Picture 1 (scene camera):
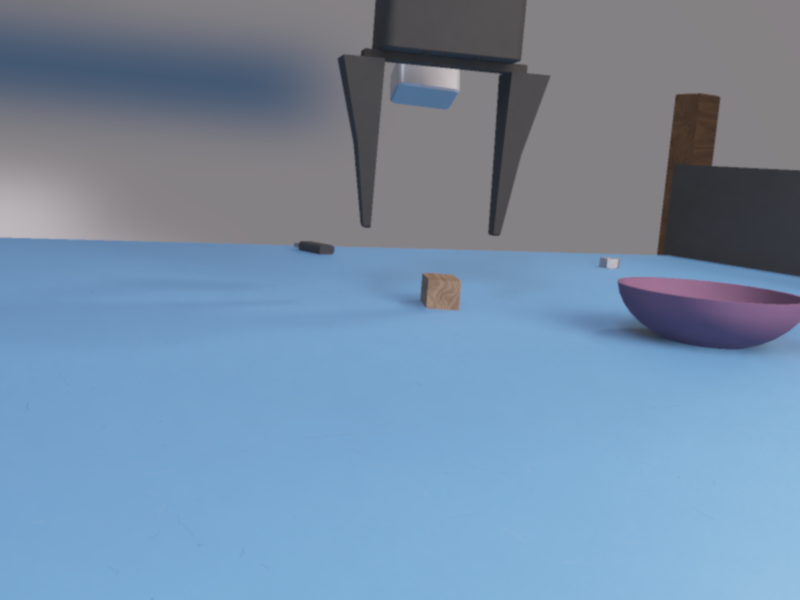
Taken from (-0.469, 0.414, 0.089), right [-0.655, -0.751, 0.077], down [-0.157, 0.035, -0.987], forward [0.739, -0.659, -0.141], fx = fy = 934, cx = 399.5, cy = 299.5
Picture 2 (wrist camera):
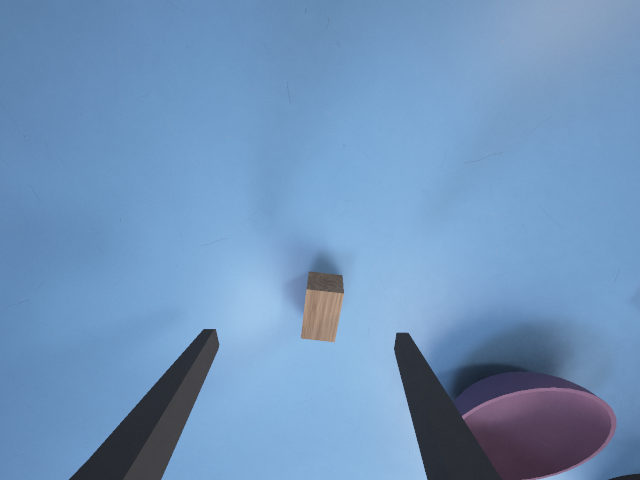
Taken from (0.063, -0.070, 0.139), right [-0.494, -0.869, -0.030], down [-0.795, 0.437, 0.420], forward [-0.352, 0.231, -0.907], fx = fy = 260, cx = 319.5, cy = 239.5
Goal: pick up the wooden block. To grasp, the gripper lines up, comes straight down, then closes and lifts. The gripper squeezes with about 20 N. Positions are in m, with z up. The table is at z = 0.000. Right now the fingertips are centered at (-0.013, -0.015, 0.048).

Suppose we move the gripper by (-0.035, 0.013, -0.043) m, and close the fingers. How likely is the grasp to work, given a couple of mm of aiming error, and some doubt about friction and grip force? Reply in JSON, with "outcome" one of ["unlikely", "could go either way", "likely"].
{"outcome": "could go either way"}
